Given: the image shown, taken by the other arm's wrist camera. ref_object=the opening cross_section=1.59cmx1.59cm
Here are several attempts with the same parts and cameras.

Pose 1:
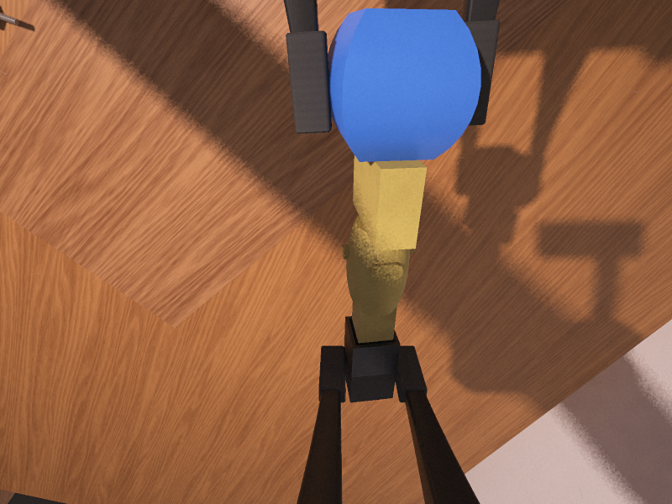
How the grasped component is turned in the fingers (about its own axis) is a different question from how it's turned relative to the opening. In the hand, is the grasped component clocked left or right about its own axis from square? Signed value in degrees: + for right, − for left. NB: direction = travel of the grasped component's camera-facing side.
9
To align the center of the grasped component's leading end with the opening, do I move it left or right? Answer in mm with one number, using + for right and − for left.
0
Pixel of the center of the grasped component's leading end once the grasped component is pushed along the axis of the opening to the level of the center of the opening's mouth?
(371,330)

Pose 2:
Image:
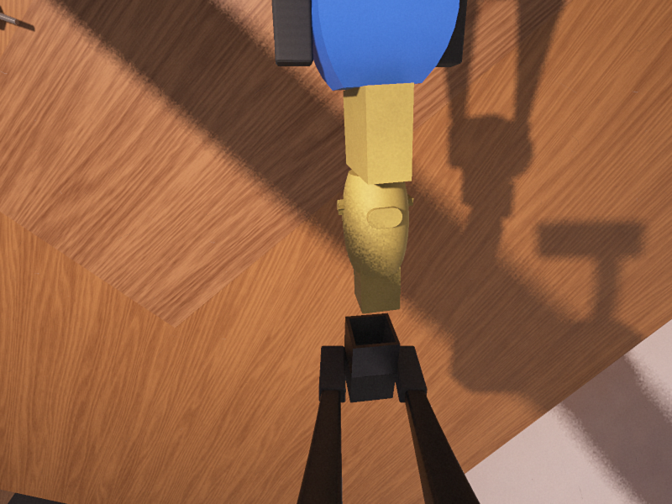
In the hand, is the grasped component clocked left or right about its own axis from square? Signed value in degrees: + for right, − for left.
0
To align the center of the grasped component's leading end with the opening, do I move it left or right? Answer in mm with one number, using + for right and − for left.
-1
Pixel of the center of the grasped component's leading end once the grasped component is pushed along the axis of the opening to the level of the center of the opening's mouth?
(373,337)

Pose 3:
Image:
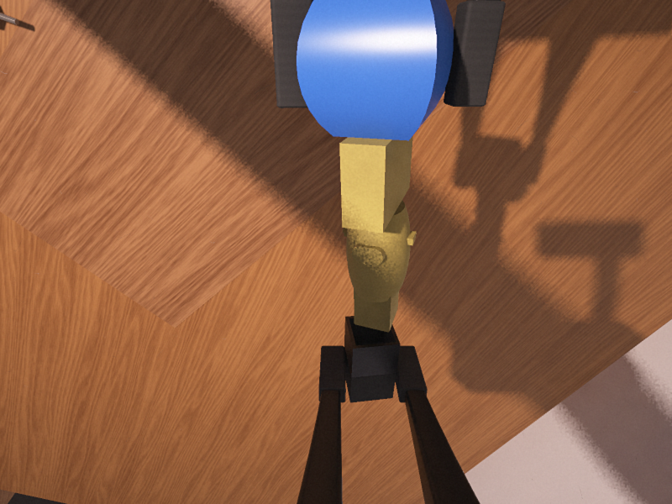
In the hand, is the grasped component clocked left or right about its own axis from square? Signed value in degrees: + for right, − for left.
-29
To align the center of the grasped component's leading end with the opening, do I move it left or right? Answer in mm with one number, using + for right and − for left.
-2
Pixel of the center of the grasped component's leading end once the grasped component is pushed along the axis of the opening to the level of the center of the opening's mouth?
(375,329)

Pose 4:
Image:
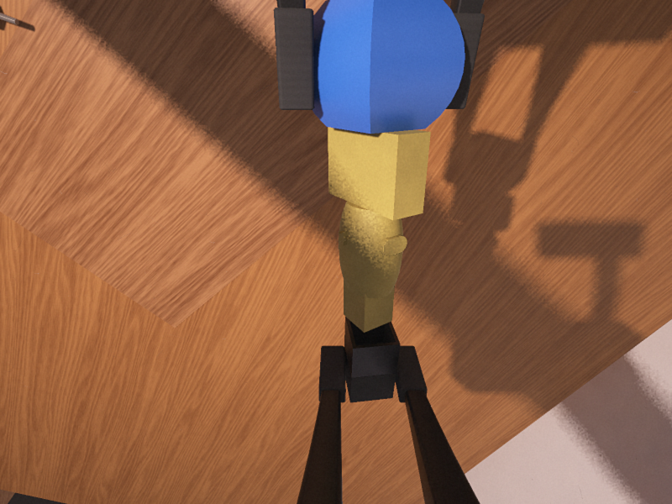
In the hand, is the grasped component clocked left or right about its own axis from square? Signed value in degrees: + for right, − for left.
25
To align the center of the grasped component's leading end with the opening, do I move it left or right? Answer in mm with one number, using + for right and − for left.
2
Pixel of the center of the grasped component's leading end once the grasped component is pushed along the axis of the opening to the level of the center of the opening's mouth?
(366,327)

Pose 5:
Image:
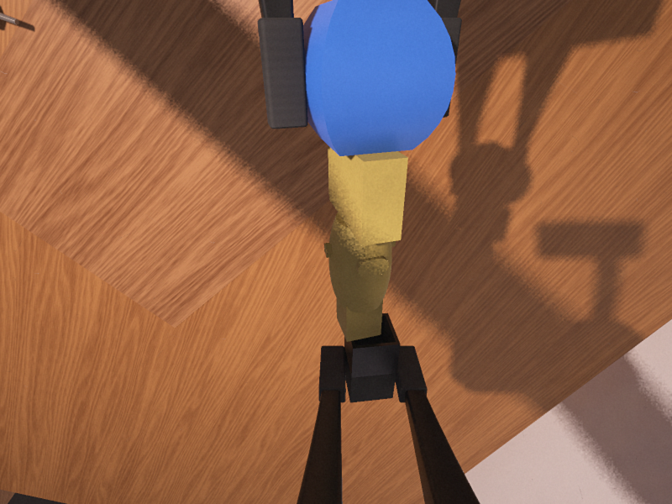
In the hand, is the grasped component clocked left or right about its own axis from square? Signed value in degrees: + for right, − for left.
0
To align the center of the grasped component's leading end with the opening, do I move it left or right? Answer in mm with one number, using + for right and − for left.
6
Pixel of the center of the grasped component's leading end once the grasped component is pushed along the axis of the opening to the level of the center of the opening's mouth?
(357,330)

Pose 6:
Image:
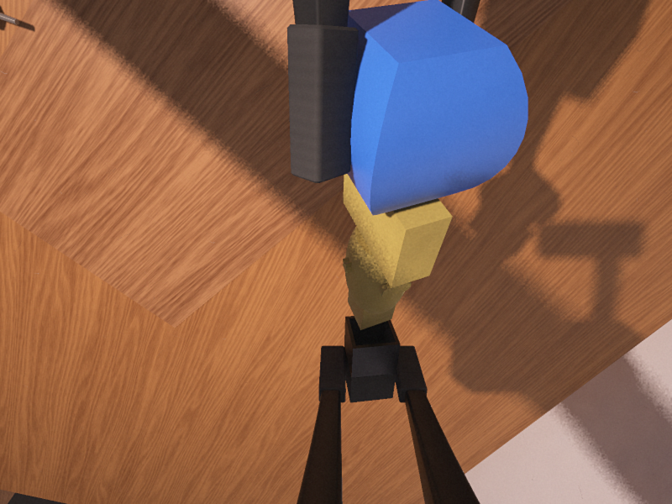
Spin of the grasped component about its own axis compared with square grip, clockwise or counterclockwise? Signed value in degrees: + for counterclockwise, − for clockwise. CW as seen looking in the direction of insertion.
-25
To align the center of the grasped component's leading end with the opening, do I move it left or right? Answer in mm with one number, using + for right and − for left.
2
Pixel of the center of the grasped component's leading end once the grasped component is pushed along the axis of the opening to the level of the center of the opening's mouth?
(368,317)

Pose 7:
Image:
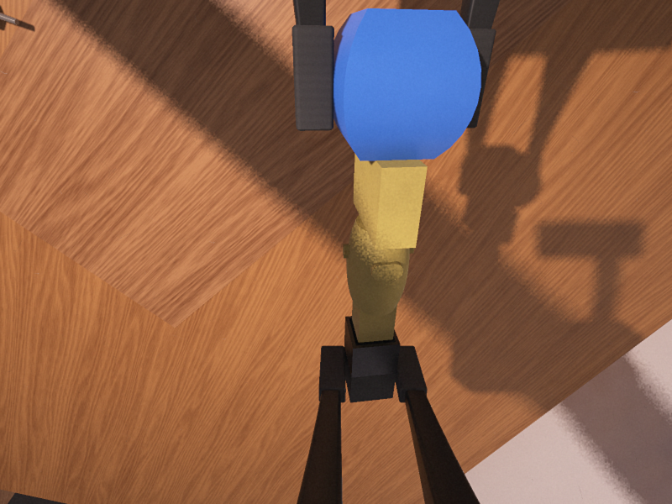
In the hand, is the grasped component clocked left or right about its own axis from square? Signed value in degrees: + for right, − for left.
0
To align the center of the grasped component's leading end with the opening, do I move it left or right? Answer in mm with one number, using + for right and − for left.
0
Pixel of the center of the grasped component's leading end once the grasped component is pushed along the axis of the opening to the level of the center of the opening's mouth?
(371,329)

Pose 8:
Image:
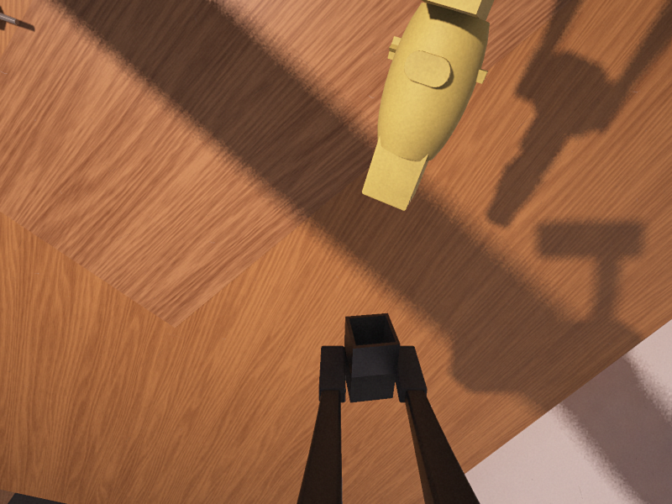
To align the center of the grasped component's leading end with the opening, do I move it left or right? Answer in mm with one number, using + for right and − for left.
-2
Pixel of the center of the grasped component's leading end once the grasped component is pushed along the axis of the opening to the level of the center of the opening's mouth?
(375,339)
